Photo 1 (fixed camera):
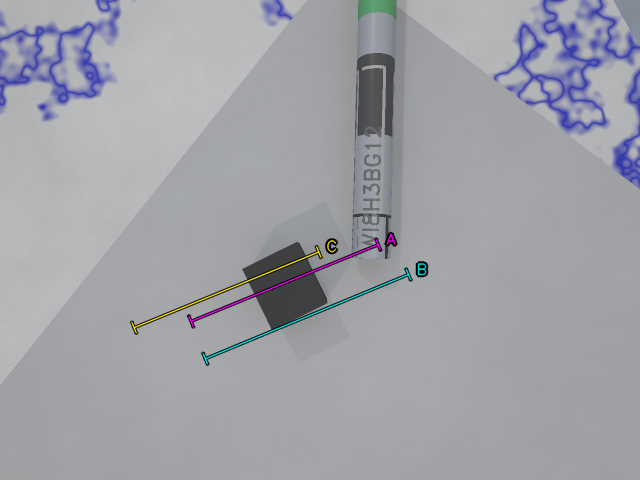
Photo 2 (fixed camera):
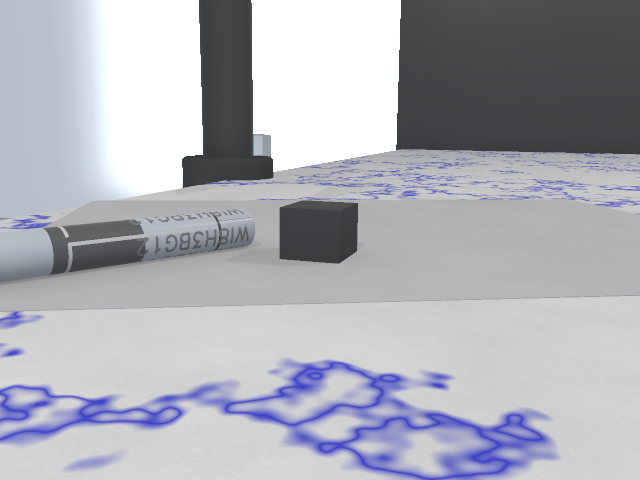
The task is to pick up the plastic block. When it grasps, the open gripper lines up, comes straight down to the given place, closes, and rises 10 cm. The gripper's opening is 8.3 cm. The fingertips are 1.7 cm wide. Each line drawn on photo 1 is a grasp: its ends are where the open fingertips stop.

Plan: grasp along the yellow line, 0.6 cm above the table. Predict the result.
It's held firmly, and lifts cleanly.
